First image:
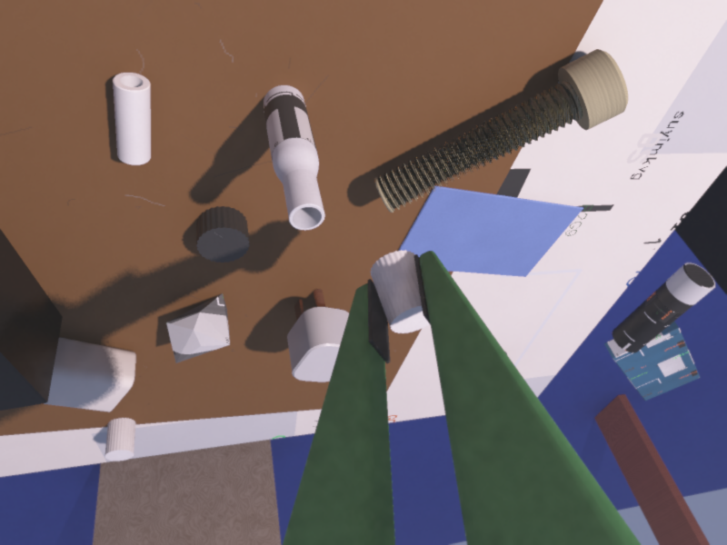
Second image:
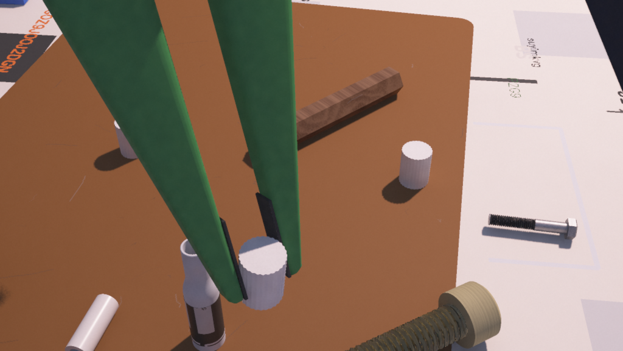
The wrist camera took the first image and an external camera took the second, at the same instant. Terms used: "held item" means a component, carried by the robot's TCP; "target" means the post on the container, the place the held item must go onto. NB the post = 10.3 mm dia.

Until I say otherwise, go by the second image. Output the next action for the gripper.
Swing the component's back end 4° to the left and 6° away from the viewer, pivoting on its leading end. Shift the component 22 mm to the left and 28 mm away from the viewer. Then push it straight on.
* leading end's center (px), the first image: [393, 265]
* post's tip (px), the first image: [307, 217]
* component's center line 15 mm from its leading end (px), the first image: [409, 304]
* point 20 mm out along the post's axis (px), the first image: [317, 270]
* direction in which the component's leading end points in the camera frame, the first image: [-0.29, -0.80, 0.53]
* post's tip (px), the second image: [193, 246]
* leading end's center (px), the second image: [260, 290]
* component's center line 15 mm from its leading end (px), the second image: [262, 265]
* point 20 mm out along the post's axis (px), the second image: [187, 207]
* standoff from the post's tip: 3 mm
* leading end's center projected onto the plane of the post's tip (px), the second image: [261, 295]
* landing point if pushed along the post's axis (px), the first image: [392, 260]
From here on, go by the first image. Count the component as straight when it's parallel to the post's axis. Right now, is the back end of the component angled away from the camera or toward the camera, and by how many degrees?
Away from the camera, 6 degrees
